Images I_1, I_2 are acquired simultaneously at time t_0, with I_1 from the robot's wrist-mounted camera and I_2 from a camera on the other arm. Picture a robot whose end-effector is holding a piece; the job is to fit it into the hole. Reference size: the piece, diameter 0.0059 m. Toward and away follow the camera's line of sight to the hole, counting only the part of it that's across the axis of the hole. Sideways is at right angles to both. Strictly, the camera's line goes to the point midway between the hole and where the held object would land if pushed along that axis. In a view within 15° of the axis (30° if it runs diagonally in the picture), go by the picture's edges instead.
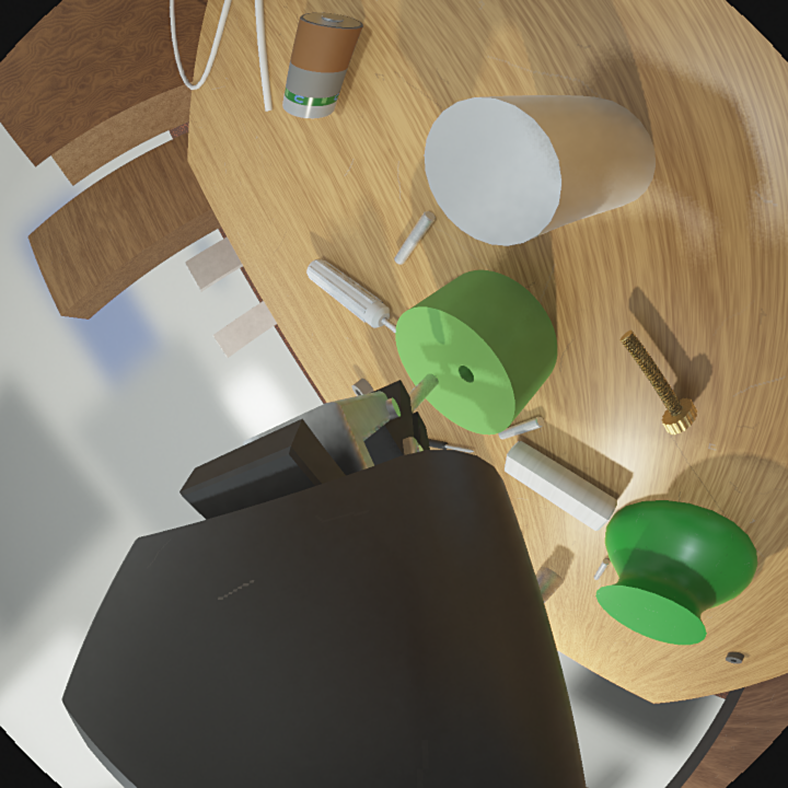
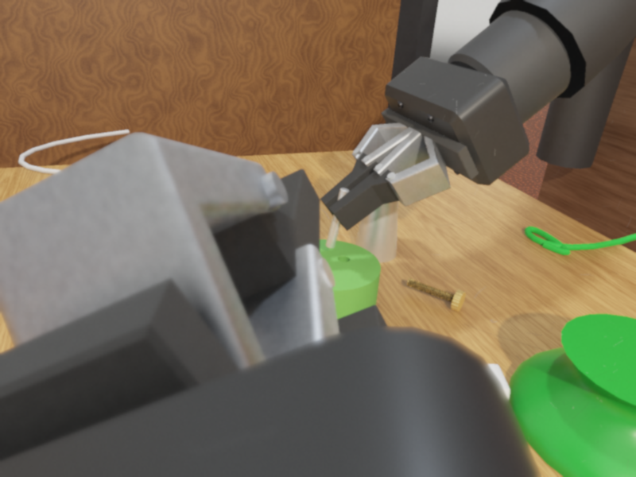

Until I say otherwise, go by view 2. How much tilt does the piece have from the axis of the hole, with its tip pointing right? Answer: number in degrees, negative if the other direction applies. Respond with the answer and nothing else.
-9
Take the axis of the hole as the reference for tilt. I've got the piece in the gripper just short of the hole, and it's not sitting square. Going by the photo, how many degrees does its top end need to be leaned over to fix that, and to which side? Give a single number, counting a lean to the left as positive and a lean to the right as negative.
9°
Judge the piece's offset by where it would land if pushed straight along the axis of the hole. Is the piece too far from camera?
No
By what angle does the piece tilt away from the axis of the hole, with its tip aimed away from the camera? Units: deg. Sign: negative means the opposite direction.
-5
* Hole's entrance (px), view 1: (465, 374)
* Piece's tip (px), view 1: (433, 378)
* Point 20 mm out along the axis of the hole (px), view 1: (431, 405)
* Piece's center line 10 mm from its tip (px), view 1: (419, 394)
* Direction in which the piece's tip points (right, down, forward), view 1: [0.61, -0.61, 0.51]
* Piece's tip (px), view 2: (329, 246)
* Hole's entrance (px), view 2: (343, 258)
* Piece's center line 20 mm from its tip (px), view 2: (337, 218)
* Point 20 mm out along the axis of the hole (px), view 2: (346, 231)
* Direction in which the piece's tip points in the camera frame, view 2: [-0.23, 0.90, 0.37]
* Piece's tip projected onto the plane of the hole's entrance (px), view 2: (328, 258)
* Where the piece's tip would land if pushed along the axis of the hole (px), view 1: (447, 366)
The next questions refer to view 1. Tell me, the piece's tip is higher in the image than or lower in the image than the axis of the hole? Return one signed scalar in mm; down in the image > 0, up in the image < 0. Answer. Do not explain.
-7.2
